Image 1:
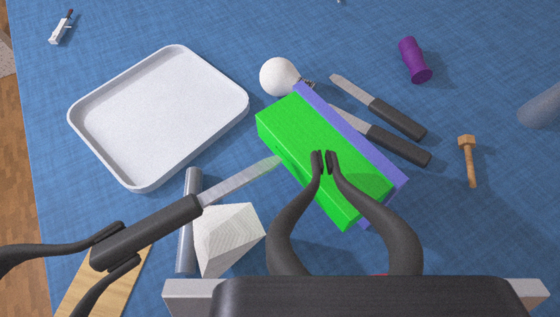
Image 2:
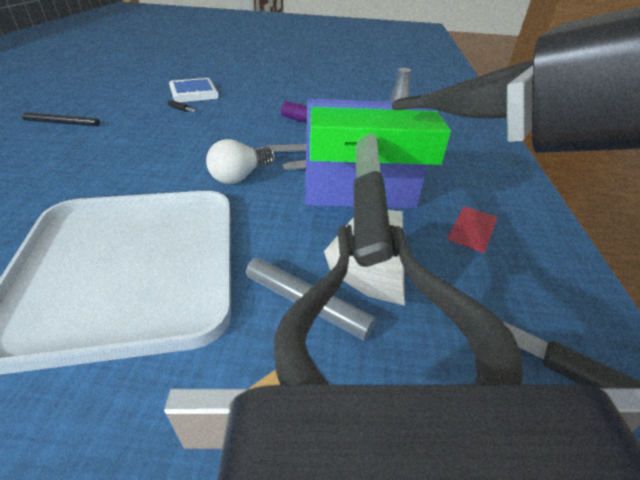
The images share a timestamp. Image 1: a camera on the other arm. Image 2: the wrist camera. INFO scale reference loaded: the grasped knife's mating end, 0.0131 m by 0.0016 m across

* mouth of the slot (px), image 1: (282,153)
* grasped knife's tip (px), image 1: (279,157)
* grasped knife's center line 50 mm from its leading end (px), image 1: (205,199)
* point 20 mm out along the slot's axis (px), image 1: (256,170)
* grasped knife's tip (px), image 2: (365,136)
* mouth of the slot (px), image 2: (355,144)
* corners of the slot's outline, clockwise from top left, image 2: (344,141), (366,142), (365,146), (344,145)
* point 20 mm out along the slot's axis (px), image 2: (358,158)
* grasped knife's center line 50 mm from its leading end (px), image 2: (368,177)
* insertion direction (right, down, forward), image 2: [-0.01, -0.64, 0.77]
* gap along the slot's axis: 6 mm
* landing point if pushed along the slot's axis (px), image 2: (364,132)
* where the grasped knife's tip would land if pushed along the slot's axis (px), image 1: (287,152)
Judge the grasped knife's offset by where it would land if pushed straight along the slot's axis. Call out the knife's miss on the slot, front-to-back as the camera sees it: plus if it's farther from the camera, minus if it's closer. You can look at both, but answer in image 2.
-6 mm
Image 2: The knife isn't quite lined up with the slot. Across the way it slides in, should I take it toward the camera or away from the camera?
away
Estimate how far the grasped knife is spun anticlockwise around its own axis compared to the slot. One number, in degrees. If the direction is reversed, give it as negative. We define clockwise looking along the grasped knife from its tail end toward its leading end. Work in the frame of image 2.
+31
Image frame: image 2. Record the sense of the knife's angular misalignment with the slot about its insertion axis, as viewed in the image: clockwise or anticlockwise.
anticlockwise
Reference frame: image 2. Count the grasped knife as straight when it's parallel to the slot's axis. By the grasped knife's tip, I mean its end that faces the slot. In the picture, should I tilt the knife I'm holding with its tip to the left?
Yes
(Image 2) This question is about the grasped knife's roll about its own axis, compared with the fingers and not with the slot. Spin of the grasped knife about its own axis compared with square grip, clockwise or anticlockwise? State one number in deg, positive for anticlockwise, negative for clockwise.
+30
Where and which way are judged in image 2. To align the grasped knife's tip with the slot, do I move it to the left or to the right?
left
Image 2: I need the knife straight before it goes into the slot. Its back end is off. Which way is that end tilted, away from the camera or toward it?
Toward the camera.
